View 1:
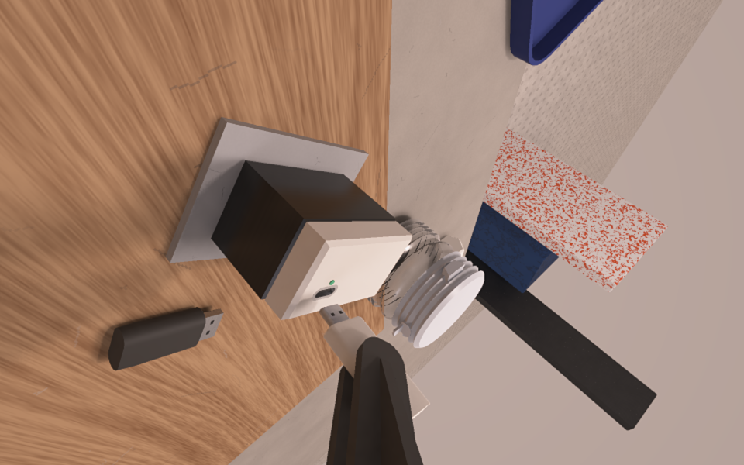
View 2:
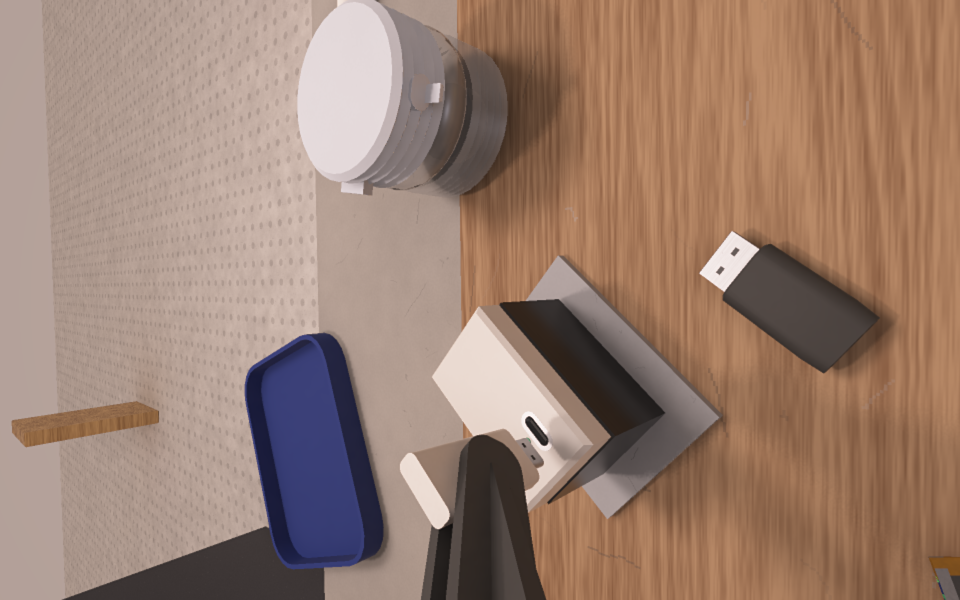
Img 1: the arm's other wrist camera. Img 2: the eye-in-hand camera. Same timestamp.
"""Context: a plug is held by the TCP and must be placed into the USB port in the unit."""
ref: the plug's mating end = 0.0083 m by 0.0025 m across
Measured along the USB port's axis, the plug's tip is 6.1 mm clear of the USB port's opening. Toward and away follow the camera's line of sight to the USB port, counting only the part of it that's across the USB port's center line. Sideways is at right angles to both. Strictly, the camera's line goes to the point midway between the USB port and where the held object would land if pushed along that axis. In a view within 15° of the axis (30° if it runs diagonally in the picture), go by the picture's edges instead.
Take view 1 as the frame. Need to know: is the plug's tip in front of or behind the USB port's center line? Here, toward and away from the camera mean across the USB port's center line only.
In front
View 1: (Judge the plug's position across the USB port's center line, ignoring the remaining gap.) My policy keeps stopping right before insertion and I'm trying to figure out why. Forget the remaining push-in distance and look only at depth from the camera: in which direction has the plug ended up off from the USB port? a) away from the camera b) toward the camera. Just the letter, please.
b
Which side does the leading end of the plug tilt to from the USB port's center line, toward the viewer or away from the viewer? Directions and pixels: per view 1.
Toward
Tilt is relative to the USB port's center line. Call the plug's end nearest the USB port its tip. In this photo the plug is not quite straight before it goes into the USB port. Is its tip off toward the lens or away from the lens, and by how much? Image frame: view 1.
Toward the lens, 3°
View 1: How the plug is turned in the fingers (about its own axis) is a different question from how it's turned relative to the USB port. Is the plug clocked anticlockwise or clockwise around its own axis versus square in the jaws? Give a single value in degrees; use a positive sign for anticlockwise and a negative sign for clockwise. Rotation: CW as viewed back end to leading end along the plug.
0
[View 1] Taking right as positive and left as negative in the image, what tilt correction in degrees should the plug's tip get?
-4°
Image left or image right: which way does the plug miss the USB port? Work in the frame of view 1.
Image left
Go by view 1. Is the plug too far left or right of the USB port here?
left
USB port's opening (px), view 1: (325, 292)
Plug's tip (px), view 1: (328, 307)
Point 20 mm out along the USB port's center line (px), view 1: (367, 337)
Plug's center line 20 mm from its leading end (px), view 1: (369, 361)
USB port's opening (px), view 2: (536, 430)
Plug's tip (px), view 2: (532, 452)
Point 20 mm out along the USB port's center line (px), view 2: (486, 449)
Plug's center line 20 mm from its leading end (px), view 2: (483, 469)
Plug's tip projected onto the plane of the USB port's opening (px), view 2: (547, 446)
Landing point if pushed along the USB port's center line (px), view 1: (315, 294)
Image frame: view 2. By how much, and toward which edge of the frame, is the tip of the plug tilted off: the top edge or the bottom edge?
2° toward the bottom edge
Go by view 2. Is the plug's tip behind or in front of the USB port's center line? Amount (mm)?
1.4 mm in front
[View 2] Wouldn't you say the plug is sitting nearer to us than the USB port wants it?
Yes
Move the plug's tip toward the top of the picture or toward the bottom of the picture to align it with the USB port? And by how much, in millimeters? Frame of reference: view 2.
4.5 mm up
